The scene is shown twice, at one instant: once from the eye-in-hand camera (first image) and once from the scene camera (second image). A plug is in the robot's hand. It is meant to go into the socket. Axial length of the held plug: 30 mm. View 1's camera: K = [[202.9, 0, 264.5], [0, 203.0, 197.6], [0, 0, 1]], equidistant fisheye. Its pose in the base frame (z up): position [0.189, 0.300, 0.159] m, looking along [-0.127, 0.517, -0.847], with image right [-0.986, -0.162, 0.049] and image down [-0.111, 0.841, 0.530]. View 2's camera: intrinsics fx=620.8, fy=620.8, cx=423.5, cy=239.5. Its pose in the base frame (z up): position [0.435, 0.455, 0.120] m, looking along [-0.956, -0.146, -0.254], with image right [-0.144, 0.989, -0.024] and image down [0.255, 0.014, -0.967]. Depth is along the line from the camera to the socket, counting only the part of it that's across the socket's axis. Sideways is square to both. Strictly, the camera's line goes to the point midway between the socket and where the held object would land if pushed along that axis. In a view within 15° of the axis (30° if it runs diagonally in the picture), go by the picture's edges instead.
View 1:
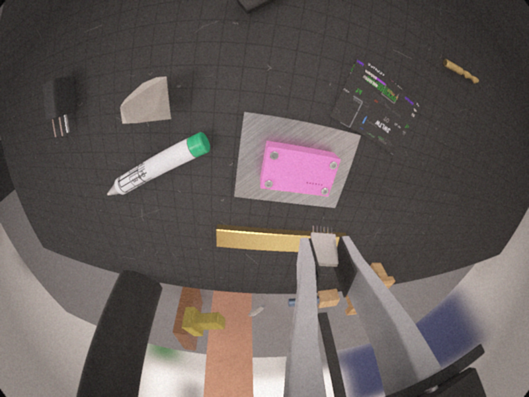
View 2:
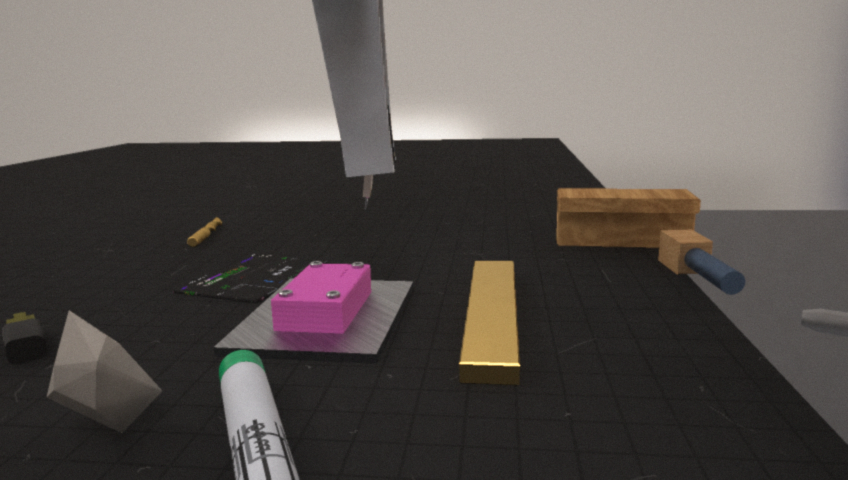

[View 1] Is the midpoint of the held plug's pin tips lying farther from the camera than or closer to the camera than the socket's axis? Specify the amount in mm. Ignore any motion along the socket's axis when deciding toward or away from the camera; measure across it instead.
farther, 10.8 mm
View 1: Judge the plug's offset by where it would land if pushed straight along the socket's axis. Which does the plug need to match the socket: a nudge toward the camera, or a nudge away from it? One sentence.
It needs a nudge toward the camera.
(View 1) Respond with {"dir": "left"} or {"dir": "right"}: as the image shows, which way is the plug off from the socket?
{"dir": "left"}
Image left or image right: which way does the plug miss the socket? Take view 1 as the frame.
Image left
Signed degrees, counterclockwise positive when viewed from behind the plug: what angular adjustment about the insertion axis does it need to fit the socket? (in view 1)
-9
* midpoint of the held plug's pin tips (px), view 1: (322, 226)
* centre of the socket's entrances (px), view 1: (314, 183)
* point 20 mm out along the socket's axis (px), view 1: (321, 197)
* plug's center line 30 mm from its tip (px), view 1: (324, 264)
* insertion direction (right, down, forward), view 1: [-0.05, -0.53, 0.85]
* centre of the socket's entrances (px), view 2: (344, 272)
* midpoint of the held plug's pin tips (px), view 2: (366, 204)
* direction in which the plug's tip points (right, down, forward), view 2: [-0.12, 0.89, 0.43]
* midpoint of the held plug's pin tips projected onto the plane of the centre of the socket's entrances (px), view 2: (369, 273)
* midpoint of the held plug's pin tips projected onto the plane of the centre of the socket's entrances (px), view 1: (310, 198)
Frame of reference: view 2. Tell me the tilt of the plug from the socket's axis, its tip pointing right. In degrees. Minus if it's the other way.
-7
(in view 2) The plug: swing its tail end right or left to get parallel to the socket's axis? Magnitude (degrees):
left, 7°
